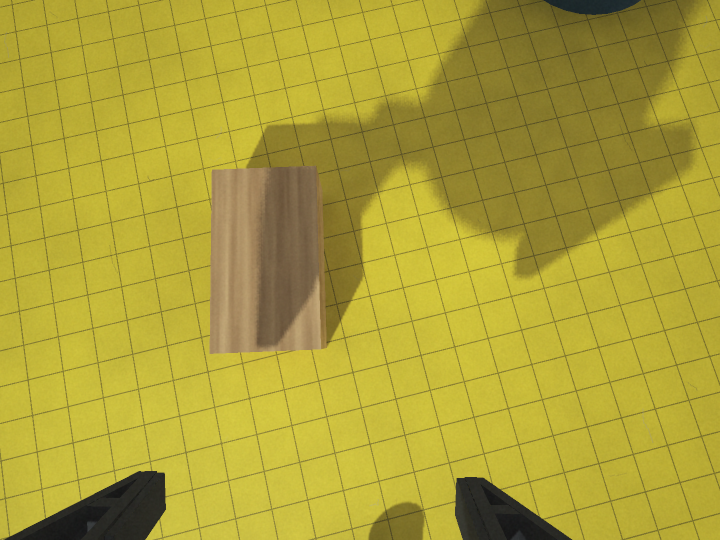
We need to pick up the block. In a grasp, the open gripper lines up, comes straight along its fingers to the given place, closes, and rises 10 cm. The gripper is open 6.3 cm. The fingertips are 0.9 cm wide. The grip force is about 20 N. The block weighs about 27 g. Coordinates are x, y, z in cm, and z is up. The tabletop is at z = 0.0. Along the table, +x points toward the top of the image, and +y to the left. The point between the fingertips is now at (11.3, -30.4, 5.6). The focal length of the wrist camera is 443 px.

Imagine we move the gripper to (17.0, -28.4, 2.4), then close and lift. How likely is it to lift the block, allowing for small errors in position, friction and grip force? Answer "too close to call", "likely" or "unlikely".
too close to call
